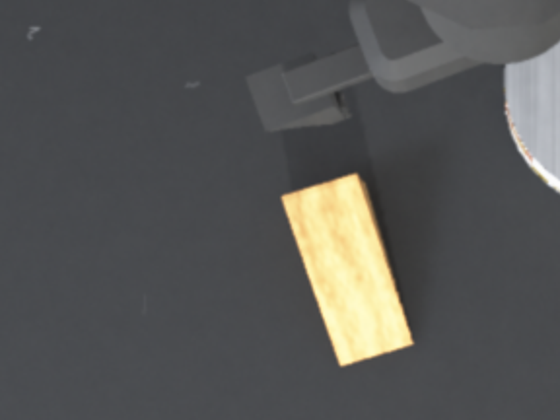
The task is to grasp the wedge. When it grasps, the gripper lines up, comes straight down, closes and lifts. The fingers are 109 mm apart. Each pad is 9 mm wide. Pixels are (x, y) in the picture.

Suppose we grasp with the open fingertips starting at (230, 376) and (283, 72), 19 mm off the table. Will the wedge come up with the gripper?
No.
